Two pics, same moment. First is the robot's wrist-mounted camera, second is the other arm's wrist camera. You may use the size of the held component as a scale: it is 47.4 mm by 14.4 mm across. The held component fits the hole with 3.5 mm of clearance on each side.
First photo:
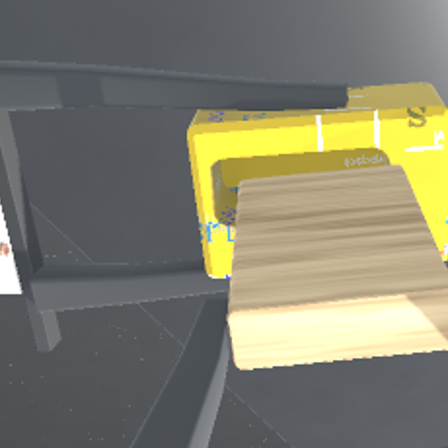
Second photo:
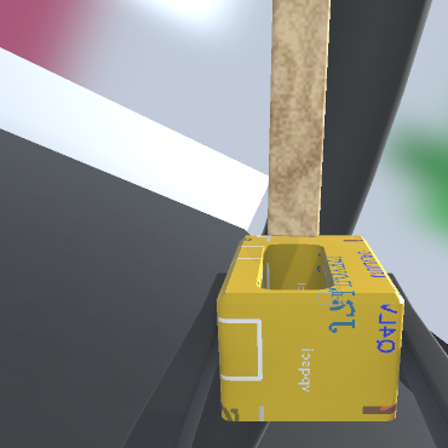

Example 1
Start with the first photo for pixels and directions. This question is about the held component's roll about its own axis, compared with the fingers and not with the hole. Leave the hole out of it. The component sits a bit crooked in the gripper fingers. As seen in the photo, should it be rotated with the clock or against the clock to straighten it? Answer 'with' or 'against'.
with

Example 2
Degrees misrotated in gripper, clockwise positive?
-4°

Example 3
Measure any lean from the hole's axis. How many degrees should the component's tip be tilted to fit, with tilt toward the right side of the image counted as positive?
2°

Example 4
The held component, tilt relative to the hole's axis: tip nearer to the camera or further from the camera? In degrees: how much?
Nearer, 2 deg
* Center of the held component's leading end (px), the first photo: [322, 195]
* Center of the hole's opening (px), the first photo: [300, 187]
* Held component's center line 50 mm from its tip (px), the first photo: [334, 268]
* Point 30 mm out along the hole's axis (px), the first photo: [299, 222]
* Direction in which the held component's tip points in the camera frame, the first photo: [-0.04, -0.48, 0.88]
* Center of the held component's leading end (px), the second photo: [291, 223]
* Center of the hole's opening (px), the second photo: [294, 263]
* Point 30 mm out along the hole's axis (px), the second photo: [294, 165]
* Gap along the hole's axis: 11.3 mm
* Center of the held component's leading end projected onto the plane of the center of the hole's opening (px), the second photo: [291, 258]
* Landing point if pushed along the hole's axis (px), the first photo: [322, 183]
